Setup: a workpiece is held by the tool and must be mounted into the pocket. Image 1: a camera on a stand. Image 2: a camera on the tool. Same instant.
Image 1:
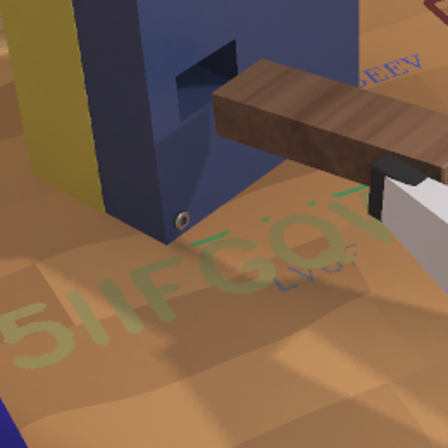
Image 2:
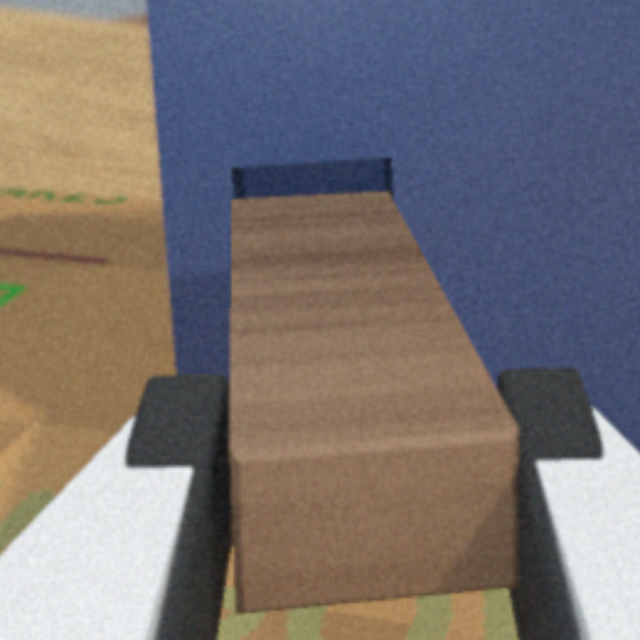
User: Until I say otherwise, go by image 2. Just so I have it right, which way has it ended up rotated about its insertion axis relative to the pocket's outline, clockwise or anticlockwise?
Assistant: Clockwise

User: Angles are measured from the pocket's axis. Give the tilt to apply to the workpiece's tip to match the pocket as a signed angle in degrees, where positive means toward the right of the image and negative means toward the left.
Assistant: +3.7°

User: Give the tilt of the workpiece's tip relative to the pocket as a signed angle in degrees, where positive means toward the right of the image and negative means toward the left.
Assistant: -3.7°

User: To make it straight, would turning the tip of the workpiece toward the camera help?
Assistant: Yes

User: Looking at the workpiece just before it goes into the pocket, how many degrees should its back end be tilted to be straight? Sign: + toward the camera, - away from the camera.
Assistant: -4.4°

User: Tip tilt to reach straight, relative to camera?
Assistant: 4.4° toward the camera.
